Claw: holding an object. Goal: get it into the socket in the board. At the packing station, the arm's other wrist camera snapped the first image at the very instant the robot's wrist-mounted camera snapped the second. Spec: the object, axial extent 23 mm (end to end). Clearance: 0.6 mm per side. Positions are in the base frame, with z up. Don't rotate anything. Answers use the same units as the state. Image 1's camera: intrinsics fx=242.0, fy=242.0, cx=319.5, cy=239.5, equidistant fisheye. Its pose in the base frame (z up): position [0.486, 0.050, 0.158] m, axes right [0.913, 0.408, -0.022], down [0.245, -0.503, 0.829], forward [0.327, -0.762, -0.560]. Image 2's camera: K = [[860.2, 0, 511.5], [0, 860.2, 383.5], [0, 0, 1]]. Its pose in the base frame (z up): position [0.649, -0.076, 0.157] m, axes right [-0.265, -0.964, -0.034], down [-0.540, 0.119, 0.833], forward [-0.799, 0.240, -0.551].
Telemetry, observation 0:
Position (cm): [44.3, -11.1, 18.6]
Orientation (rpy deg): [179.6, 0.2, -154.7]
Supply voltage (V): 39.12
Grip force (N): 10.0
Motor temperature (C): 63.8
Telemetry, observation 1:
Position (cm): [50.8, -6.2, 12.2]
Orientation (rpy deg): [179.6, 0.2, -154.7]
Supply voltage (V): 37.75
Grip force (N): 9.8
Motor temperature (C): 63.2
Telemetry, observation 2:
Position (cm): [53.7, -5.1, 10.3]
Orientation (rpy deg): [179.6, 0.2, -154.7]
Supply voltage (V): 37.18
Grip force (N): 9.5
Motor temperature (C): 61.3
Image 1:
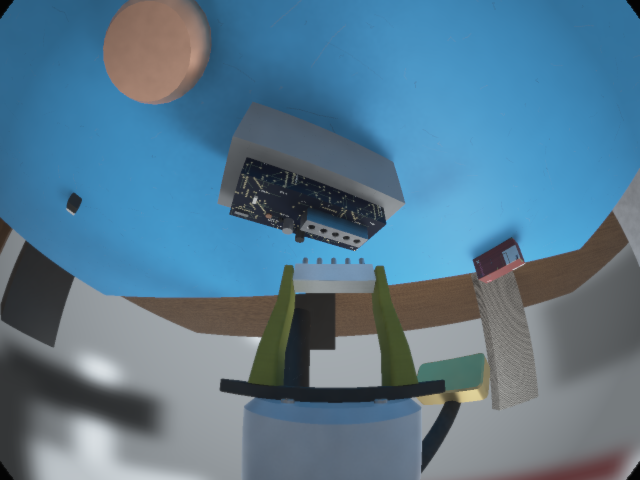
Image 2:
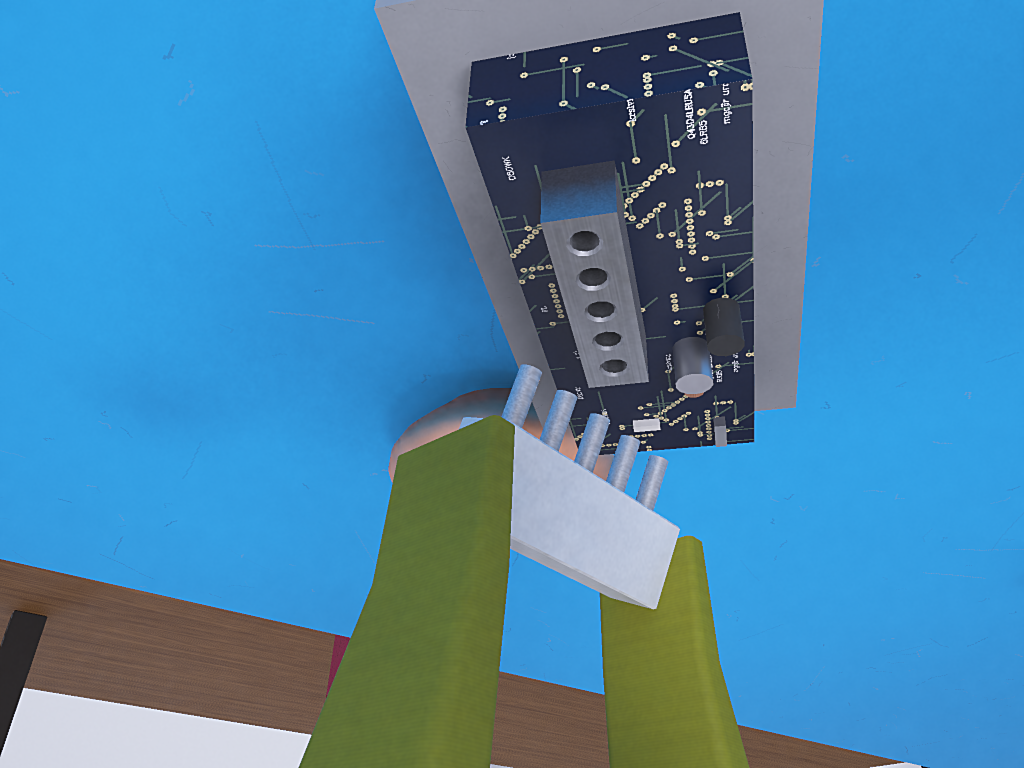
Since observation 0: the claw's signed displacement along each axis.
[9.4, 6.0, -8.3]
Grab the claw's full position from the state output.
[53.7, -5.1, 10.3]
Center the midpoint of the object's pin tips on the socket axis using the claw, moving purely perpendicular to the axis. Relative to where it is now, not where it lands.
[0.2, -0.1, 0.0]
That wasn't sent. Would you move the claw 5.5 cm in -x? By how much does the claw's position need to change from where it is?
[-5.5, 0.0, 0.0]
